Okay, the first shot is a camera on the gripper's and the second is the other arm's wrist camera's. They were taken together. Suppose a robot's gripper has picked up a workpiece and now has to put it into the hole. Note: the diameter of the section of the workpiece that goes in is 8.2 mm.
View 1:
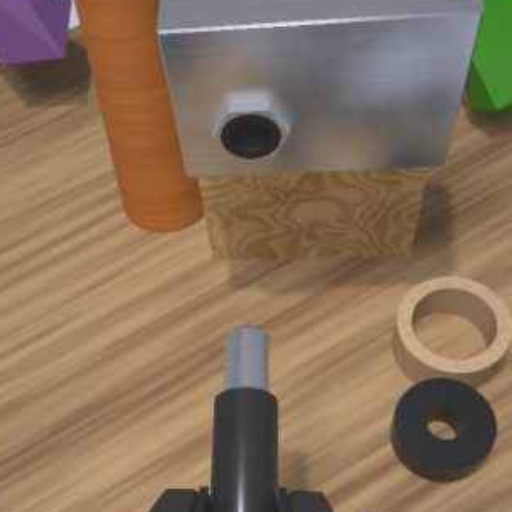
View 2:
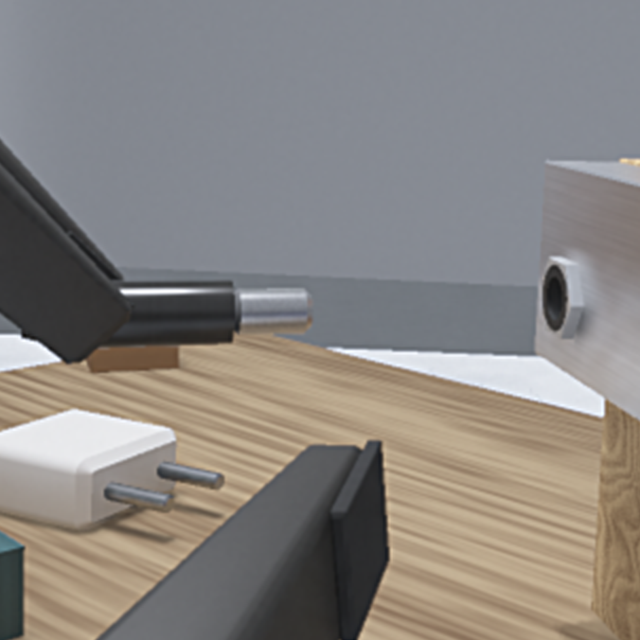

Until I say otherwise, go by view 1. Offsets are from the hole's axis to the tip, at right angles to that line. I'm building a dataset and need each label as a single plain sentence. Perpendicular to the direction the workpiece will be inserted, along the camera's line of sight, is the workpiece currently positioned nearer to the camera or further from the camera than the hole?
It is positioned further from the camera.

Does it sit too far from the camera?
Yes.

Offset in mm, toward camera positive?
-1.6 mm
